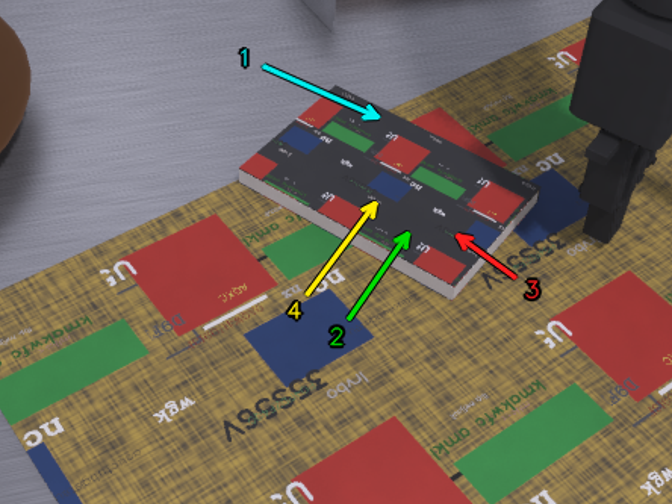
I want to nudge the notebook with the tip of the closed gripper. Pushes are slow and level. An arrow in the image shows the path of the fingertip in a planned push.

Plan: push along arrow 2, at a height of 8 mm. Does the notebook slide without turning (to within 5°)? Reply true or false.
false
